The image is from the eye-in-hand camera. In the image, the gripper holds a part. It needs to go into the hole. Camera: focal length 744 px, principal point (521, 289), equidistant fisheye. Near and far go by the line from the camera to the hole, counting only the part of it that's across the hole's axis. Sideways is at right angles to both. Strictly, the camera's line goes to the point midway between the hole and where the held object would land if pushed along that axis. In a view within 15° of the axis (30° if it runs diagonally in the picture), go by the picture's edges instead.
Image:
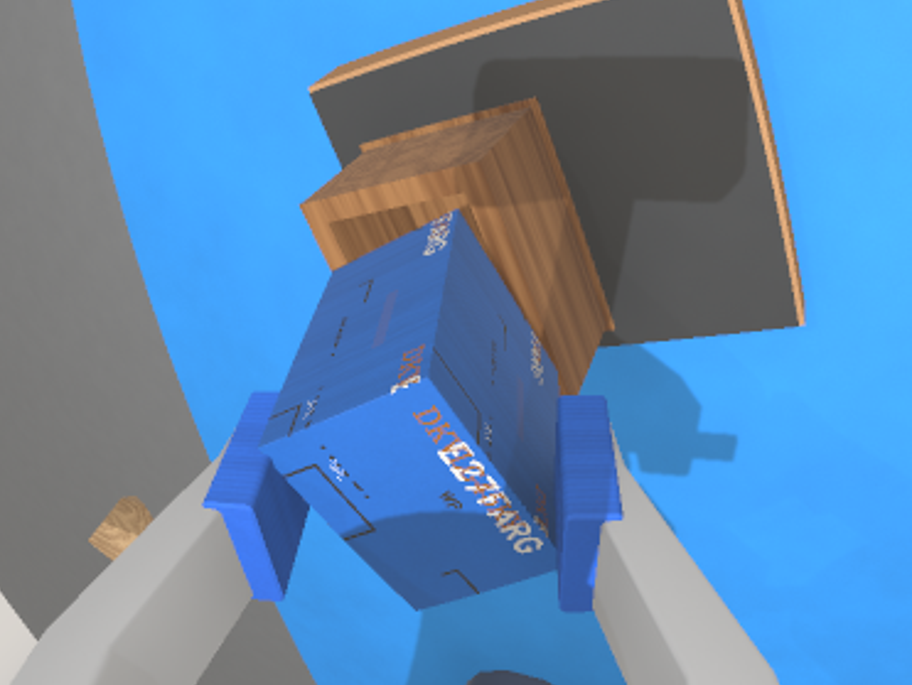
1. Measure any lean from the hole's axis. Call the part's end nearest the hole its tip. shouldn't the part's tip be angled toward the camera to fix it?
yes

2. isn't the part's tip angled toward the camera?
no

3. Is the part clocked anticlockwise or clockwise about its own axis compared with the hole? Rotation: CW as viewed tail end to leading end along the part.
Anticlockwise

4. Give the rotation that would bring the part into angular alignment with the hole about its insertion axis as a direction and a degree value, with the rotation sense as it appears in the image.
clockwise 7.8 deg

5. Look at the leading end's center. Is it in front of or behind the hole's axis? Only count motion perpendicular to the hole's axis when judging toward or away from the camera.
In front

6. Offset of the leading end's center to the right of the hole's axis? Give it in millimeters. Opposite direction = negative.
+5

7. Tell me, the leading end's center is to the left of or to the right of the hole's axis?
Right

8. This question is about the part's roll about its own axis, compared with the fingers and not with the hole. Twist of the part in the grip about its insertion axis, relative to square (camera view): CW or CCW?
CCW

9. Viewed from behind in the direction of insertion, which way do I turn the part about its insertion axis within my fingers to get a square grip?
Clockwise

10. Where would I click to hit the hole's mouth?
(435, 306)

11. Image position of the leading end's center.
(448, 322)

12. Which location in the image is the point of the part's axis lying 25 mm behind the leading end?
(438, 386)

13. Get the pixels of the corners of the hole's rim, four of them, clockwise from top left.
(328, 222), (464, 192), (543, 387), (413, 395)

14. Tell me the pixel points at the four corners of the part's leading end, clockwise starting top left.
(332, 270), (458, 208), (557, 371), (440, 418)

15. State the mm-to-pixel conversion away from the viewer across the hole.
2.9

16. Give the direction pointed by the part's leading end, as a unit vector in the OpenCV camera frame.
[0.00, -0.50, 0.87]

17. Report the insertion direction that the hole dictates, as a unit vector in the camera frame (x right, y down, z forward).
[0.32, -0.53, 0.79]

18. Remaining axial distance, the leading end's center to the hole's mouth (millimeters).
11 mm

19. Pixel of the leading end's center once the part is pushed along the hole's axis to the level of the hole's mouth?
(465, 298)

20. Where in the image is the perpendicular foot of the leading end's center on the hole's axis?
(417, 330)
